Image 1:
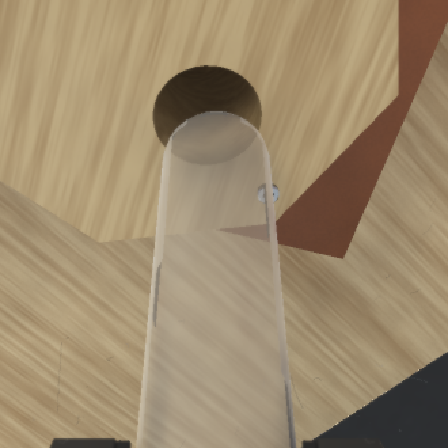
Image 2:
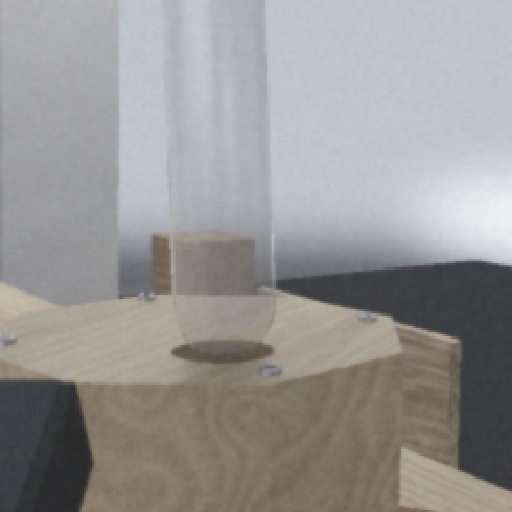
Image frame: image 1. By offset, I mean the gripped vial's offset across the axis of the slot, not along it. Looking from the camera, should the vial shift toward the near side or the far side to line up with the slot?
Near side

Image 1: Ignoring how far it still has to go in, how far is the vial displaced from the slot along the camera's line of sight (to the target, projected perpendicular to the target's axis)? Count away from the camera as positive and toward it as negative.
+5.7 mm

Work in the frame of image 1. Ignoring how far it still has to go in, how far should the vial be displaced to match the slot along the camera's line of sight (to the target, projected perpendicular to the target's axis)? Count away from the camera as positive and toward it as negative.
-5.7 mm

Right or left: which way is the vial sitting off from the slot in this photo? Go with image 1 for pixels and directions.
right

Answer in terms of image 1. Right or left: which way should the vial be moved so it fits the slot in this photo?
left

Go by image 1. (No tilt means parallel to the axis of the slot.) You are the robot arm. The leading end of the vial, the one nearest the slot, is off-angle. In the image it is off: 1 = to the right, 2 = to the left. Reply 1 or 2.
1
